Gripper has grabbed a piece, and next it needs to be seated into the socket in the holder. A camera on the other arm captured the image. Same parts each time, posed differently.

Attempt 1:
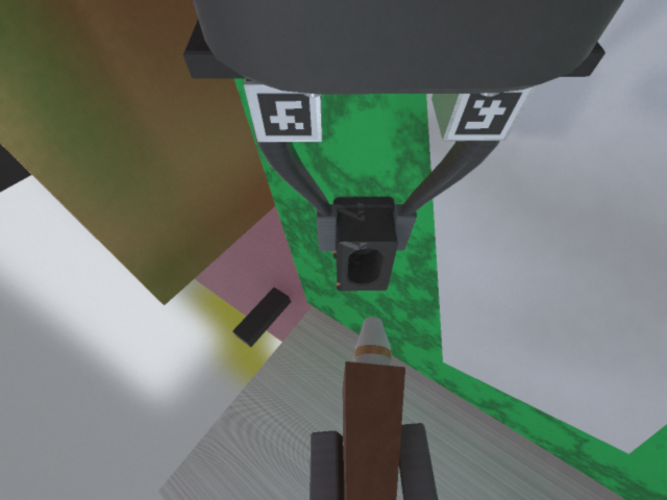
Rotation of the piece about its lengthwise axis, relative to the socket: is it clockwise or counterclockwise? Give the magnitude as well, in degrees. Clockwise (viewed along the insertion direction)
1 degree clockwise

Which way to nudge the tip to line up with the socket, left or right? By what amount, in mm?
1 mm left

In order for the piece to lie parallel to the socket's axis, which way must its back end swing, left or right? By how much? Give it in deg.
6 degrees right

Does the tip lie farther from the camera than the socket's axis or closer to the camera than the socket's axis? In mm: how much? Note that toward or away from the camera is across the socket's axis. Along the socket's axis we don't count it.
9 mm closer
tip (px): (372, 324)
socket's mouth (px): (364, 268)
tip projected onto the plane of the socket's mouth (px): (365, 254)

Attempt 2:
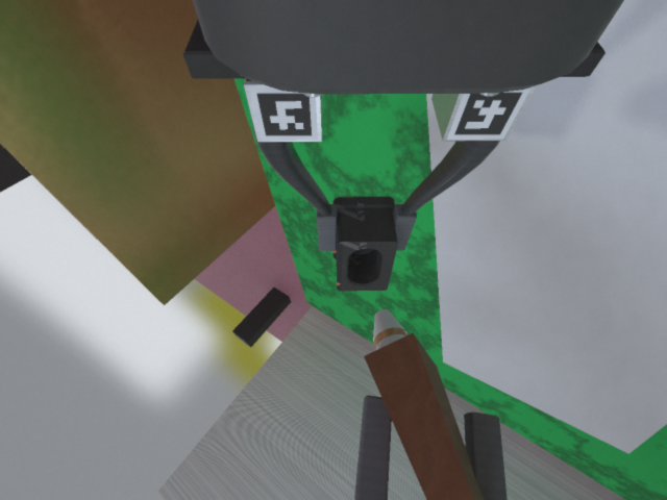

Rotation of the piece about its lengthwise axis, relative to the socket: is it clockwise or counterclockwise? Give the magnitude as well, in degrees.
28 degrees counterclockwise

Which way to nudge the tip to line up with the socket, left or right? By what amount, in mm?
6 mm left

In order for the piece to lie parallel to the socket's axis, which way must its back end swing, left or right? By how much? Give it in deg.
12 degrees left

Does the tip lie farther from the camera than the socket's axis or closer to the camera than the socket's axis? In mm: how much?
2 mm closer
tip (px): (385, 318)
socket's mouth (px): (364, 268)
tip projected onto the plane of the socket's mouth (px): (378, 263)
